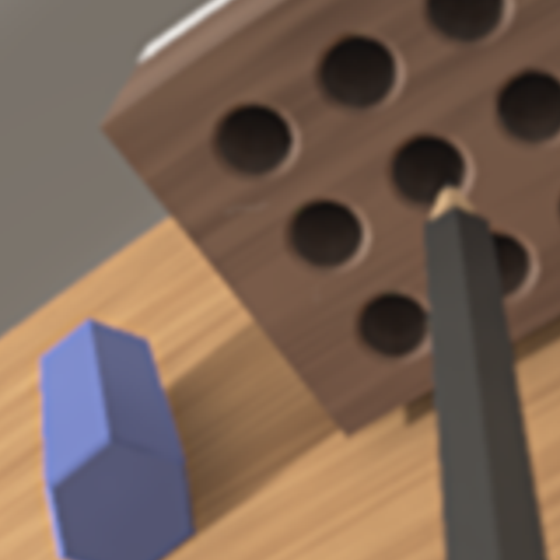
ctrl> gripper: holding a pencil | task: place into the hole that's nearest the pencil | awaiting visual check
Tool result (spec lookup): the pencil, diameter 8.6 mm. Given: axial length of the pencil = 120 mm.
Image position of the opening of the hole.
(429, 172)
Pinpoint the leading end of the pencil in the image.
(449, 185)
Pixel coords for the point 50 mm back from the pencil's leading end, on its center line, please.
(471, 354)
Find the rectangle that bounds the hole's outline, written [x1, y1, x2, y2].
[391, 137, 467, 207]
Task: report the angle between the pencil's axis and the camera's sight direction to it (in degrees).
18.8°
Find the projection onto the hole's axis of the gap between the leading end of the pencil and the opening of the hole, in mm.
17 mm
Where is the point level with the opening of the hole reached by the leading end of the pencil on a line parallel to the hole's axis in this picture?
(444, 147)
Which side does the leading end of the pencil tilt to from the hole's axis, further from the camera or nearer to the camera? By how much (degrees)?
nearer, 0.1°
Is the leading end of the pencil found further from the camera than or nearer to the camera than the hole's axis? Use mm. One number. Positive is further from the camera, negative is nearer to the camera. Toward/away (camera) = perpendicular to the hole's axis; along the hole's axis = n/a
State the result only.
-3
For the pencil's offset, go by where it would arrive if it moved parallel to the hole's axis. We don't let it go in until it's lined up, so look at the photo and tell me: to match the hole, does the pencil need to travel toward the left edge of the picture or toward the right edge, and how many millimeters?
Toward the left edge, 2 mm
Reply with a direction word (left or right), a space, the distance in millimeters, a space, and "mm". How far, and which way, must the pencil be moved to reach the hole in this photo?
left 2 mm
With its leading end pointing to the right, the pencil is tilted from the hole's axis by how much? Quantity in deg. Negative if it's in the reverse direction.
0.2
